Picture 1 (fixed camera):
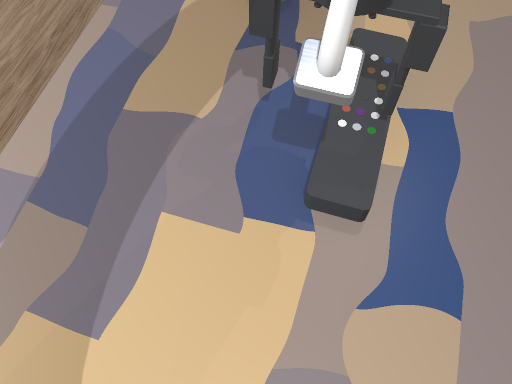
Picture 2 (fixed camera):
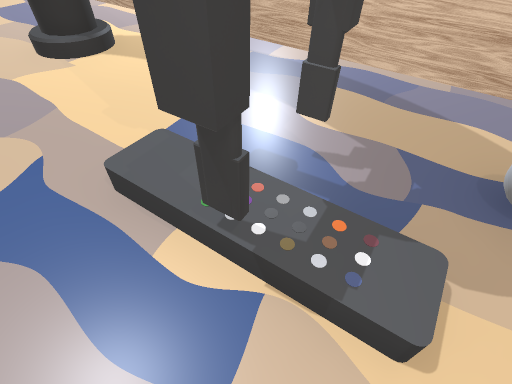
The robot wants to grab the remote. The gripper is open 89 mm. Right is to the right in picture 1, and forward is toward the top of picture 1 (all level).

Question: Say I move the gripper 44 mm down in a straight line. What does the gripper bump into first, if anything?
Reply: The remote
